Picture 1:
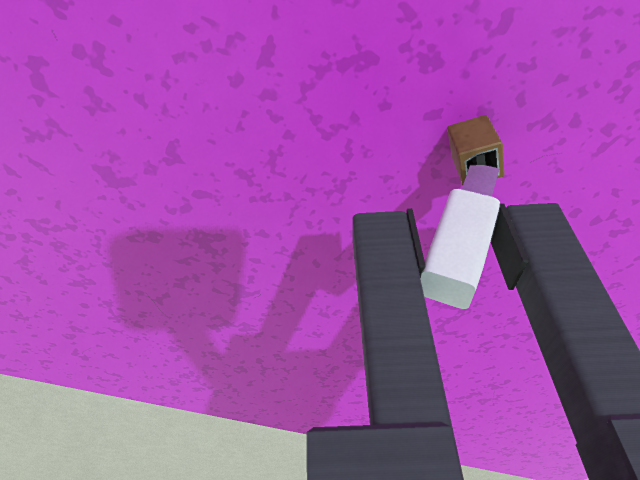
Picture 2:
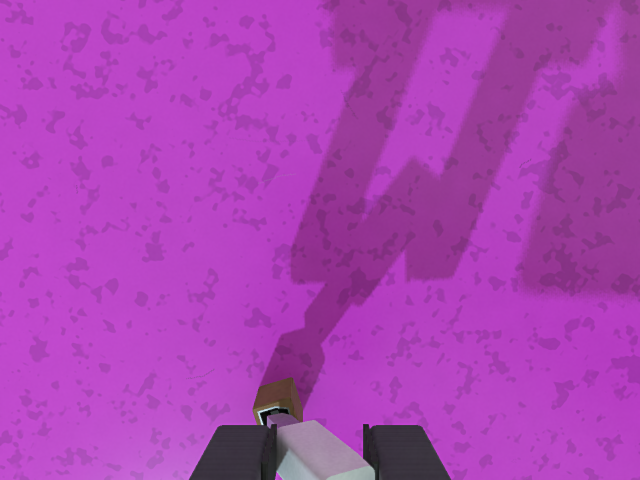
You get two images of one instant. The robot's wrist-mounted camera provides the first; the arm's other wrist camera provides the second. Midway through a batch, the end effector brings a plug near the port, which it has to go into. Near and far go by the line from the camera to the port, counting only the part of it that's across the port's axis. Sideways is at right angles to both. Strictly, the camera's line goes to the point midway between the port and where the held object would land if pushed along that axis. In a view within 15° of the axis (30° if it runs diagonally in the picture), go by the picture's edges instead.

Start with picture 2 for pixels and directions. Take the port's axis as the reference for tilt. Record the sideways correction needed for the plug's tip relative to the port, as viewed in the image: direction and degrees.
Right, 23°
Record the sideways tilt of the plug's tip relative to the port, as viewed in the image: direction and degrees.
Left, 23°
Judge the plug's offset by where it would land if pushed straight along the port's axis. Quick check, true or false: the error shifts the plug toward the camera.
True
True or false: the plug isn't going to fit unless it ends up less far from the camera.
False
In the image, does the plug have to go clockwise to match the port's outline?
No.
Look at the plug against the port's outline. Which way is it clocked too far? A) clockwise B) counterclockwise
A
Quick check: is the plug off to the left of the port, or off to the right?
It's off to the right.
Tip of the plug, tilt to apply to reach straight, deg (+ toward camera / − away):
11°
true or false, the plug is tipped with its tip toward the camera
false
